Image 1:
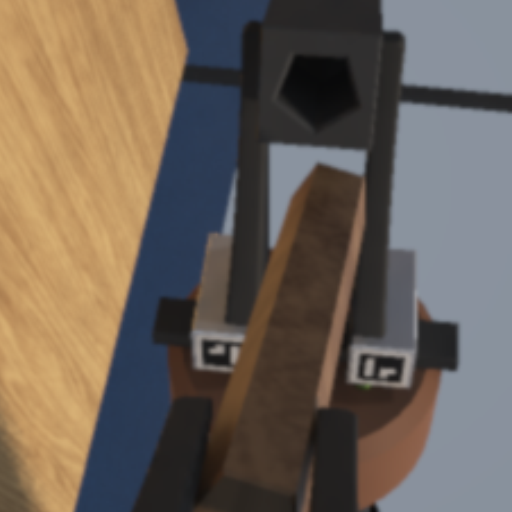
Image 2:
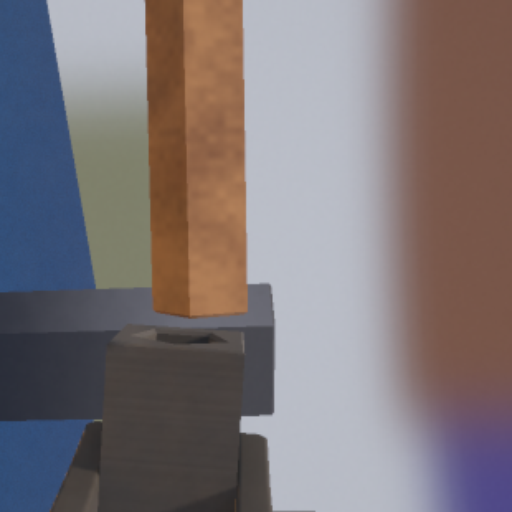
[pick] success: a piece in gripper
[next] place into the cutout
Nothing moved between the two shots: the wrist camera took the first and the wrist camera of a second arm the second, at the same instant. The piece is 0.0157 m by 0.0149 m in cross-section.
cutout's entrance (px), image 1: (317, 90)
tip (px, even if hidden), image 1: (332, 196)
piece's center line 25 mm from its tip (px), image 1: (315, 257)
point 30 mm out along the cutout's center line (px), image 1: (308, 148)
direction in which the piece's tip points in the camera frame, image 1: [0.17, -0.44, 0.88]
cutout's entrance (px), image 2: (180, 336)
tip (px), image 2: (203, 311)
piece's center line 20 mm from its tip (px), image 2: (200, 188)
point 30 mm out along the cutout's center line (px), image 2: (189, 176)
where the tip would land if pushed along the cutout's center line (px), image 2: (200, 356)
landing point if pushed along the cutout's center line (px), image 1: (333, 181)
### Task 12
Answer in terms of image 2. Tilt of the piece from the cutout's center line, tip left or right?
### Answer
right
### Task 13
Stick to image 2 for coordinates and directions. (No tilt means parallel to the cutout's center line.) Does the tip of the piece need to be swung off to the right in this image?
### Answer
No.
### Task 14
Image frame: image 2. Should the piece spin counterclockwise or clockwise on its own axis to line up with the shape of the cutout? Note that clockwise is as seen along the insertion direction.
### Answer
counterclockwise
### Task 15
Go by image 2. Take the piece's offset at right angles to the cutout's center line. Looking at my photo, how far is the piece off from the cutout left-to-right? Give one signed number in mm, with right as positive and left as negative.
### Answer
+3.8 mm
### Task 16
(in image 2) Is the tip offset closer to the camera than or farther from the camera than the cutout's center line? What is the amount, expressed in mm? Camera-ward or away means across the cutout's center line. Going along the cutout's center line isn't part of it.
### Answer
19.9 mm closer
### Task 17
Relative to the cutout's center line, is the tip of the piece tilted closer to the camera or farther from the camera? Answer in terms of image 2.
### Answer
farther
